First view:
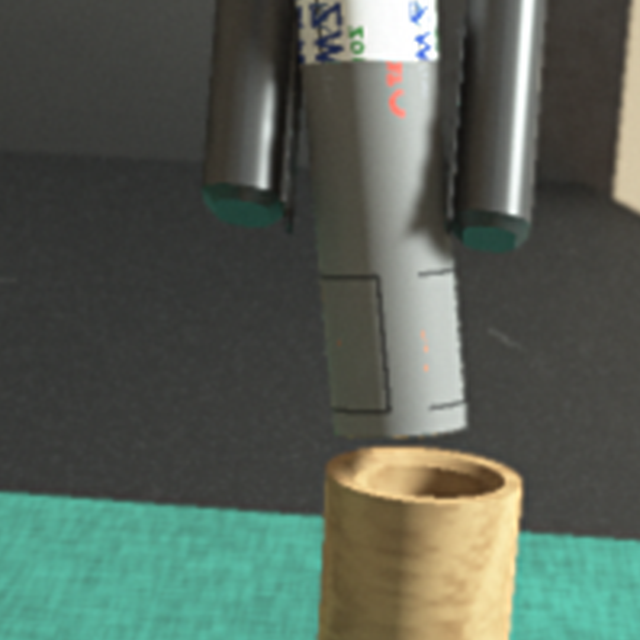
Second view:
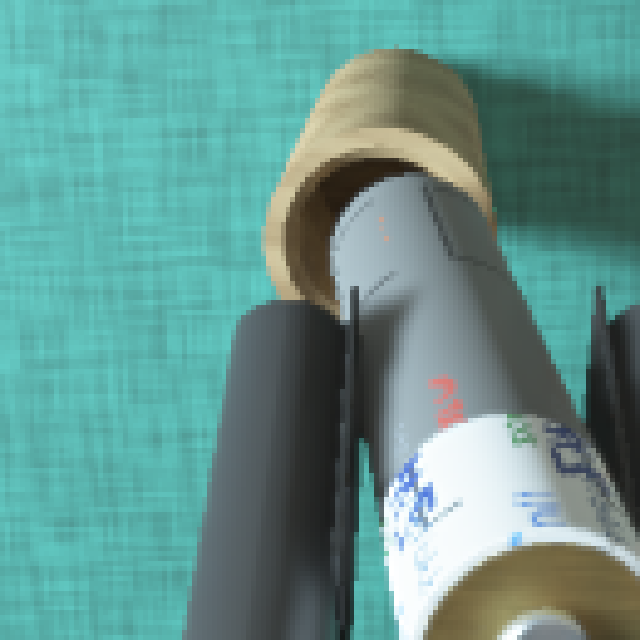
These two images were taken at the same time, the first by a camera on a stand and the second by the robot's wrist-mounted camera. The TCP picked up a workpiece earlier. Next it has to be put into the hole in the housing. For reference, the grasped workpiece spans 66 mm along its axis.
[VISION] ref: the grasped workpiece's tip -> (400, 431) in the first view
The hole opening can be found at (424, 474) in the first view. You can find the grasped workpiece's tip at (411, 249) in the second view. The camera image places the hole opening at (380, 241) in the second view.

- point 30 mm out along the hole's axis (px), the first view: (438, 266)
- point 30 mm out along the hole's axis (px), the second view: (369, 329)
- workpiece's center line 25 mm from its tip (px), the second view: (446, 357)
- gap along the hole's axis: 6.4 mm
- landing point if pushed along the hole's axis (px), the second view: (412, 233)
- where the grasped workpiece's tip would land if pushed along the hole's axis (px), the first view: (397, 474)
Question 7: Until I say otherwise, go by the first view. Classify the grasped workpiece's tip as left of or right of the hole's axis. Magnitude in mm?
3.8 mm left
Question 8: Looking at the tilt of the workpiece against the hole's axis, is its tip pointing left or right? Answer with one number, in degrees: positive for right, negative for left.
+8
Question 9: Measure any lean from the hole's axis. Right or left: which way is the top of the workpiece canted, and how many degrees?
Left, 8 degrees
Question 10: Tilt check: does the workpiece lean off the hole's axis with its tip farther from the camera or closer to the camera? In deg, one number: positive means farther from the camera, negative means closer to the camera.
-8
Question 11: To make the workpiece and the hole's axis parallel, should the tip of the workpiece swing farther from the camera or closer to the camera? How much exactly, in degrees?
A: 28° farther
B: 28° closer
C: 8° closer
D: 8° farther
D
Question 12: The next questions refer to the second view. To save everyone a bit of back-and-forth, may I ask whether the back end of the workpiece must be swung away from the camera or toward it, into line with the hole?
Toward
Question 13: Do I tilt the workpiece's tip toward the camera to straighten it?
No.
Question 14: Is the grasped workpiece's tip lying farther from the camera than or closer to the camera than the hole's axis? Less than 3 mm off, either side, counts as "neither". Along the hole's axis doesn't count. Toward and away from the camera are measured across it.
neither
